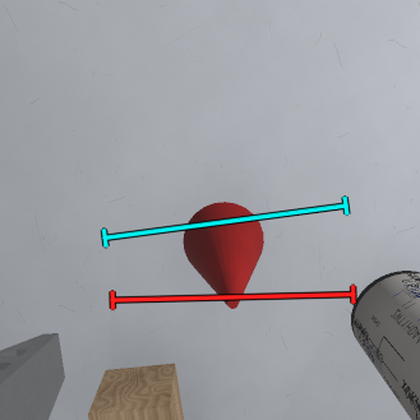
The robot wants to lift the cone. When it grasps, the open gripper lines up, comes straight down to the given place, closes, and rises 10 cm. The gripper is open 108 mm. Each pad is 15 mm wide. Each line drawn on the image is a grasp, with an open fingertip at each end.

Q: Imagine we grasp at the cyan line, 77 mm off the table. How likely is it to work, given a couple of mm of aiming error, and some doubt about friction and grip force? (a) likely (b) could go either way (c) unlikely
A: c
